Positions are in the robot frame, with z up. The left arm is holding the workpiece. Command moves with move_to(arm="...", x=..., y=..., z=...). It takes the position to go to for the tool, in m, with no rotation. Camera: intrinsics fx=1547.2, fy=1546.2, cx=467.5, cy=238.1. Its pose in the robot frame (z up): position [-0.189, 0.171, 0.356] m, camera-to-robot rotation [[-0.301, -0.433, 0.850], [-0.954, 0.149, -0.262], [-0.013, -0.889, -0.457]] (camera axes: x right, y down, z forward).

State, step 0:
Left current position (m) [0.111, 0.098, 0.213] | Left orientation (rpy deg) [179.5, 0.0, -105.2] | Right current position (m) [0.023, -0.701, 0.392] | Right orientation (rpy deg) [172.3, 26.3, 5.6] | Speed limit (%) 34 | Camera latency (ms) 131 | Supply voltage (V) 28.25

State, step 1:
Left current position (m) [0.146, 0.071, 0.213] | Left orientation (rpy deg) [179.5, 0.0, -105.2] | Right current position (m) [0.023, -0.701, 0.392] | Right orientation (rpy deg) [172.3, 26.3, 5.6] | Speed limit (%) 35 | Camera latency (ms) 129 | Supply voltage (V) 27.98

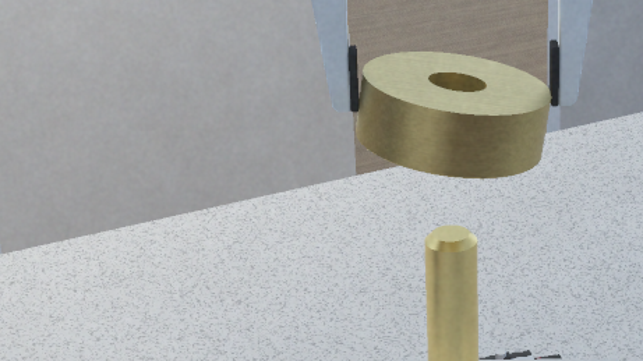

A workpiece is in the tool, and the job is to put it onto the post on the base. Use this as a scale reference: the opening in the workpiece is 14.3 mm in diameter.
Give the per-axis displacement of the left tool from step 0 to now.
[0.035, -0.027, 0.000]
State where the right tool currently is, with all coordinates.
[0.023, -0.701, 0.392]
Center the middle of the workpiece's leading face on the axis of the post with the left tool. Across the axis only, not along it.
move_to(arm="left", x=0.148, y=0.070, z=0.213)
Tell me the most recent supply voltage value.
27.98 V
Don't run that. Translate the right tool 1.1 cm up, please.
move_to(arm="right", x=0.023, y=-0.701, z=0.403)
